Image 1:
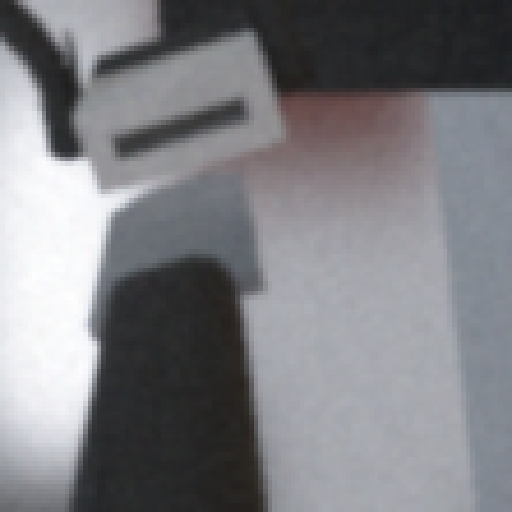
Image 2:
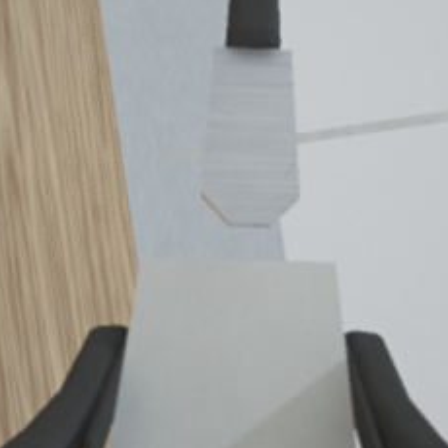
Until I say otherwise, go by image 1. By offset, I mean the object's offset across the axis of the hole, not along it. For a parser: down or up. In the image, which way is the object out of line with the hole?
down
